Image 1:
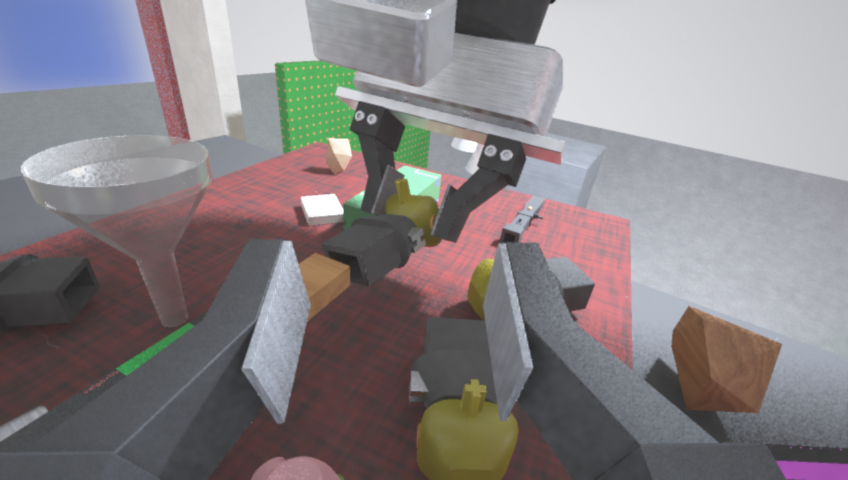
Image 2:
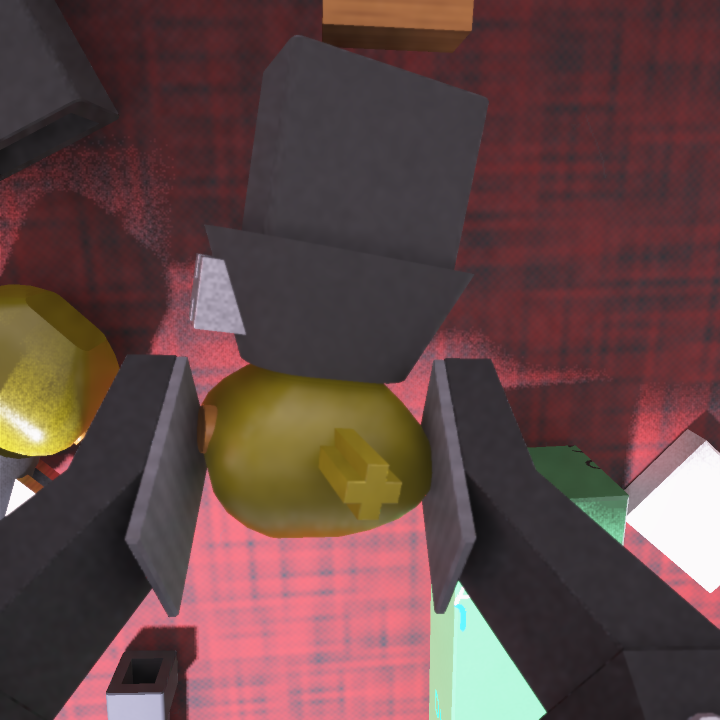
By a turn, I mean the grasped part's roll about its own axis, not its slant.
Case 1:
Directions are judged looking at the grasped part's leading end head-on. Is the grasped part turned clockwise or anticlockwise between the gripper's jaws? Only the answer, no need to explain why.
anticlockwise
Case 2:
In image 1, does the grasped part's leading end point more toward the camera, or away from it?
toward
